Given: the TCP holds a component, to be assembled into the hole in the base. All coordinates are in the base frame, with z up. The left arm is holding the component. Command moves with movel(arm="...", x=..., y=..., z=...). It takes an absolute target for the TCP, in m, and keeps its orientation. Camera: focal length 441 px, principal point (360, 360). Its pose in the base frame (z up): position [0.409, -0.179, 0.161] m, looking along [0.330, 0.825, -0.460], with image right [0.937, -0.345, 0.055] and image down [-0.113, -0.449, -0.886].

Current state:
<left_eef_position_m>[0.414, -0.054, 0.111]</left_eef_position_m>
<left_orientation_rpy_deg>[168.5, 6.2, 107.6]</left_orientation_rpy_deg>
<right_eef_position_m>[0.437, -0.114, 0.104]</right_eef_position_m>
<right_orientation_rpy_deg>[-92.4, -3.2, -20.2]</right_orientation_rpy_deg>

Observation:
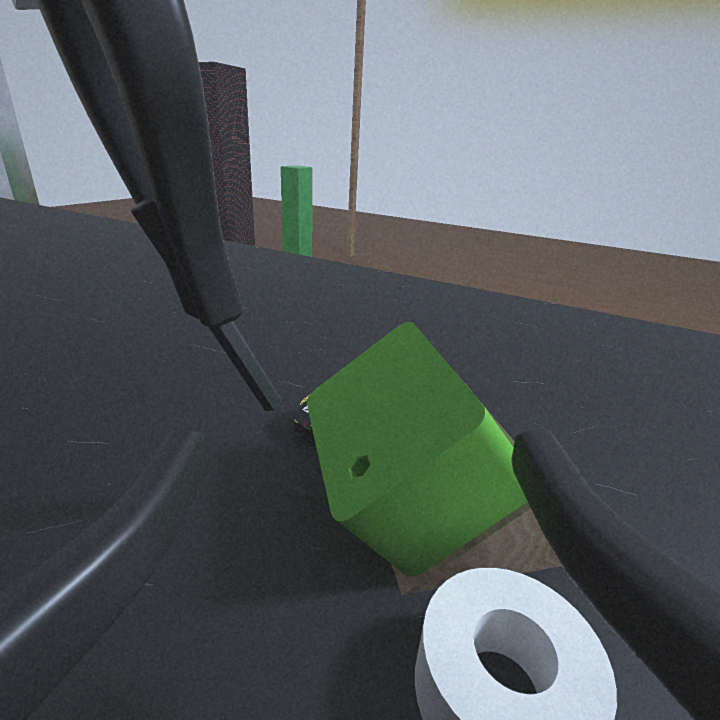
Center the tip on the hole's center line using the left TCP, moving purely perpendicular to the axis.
movel(arm="left", x=0.422, y=-0.084, z=0.120)
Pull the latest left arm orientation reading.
[168.5, 6.2, 107.6]
